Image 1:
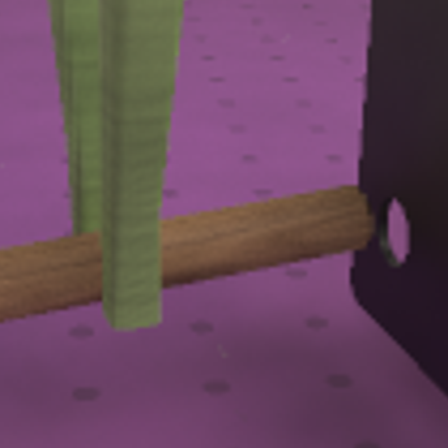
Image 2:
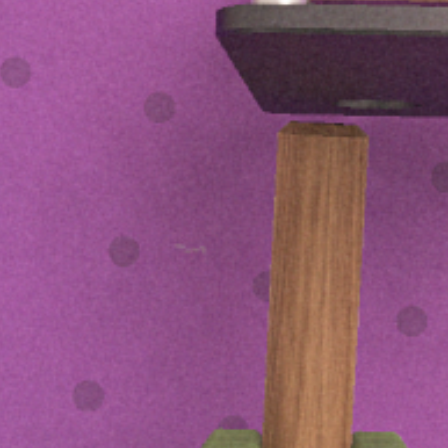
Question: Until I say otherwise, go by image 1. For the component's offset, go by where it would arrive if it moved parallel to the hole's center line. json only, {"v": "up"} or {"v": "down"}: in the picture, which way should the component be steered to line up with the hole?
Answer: {"v": "down"}

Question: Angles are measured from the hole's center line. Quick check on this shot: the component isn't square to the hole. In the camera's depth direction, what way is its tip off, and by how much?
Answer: Toward the camera, 4°

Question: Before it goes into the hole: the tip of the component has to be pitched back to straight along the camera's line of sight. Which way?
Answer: Away from the lens

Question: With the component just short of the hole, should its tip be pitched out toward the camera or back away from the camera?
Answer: Back away from the camera

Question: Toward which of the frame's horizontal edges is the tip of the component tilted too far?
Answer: Toward the top edge

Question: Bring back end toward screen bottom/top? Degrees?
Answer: Toward screen top, 4°

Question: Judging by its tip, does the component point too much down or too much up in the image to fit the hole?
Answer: up

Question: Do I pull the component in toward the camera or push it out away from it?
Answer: Pull it in toward the camera, 6.7 mm.

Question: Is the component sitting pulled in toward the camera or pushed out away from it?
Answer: Pushed out away from the camera, 6.7 mm.

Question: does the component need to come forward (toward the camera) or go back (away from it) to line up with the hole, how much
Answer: forward, 6.7 mm
